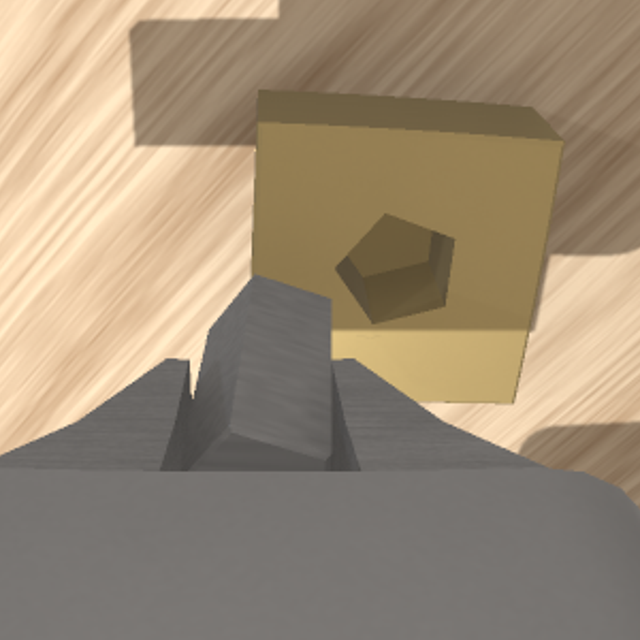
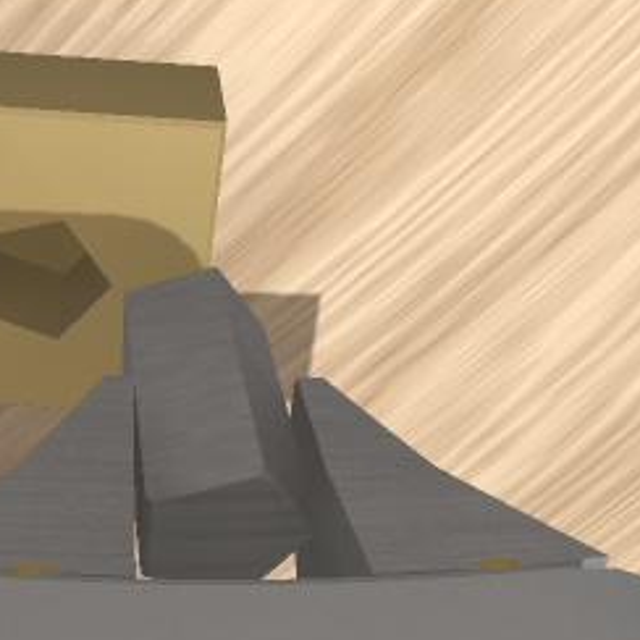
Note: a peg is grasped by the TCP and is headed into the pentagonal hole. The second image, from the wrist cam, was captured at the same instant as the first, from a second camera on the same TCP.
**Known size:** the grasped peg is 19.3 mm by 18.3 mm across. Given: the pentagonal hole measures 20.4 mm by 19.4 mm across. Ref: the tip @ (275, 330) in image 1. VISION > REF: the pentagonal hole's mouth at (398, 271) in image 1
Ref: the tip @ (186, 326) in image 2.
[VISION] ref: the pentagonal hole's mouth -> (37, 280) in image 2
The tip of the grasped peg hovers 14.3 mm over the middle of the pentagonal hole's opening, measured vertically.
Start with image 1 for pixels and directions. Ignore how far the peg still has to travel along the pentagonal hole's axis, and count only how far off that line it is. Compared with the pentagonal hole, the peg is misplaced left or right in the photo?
Left

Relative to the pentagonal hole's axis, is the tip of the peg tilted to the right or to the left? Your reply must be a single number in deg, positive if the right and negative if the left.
4

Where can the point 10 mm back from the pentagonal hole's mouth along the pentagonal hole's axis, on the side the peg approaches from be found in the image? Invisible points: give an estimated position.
(407, 299)

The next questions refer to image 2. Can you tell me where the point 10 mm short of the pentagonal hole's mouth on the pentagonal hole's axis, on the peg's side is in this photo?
(31, 320)

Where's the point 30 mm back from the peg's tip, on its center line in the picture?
(214, 483)

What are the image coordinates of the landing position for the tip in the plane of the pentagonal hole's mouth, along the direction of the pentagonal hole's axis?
(182, 267)

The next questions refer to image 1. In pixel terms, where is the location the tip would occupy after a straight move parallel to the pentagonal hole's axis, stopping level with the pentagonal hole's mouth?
(274, 286)

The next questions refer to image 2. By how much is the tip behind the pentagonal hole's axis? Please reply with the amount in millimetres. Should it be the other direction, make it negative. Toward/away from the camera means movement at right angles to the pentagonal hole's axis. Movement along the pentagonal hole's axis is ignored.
-3
